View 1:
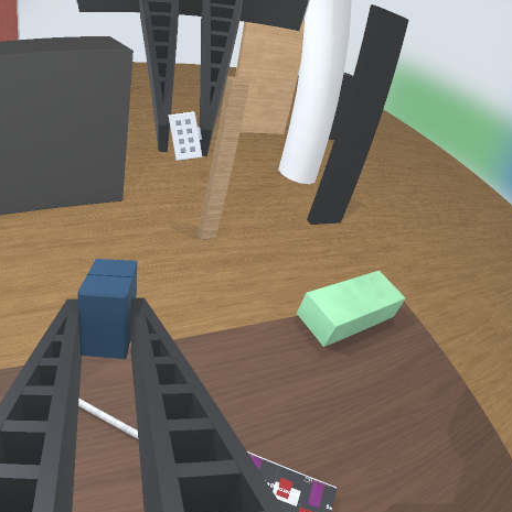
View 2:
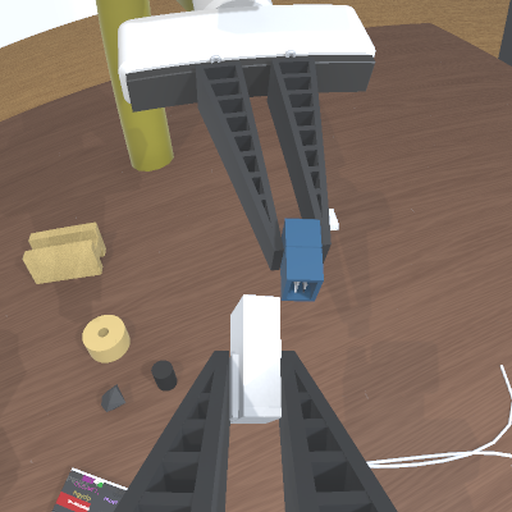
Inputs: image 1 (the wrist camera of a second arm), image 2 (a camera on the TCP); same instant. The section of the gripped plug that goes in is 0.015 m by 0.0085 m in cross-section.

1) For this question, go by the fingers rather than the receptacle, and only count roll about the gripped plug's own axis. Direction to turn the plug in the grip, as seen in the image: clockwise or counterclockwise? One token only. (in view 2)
counterclockwise
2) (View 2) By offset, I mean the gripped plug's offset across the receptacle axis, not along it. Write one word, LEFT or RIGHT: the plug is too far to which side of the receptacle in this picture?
LEFT
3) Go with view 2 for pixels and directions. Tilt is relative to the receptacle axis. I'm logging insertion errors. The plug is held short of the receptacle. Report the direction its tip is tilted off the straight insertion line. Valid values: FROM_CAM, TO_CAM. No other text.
TO_CAM
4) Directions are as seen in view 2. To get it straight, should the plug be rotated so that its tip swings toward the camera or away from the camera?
Away from the camera
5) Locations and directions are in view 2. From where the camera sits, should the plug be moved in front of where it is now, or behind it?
behind
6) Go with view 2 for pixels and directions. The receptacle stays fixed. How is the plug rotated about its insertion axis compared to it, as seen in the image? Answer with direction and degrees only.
clockwise 11 degrees
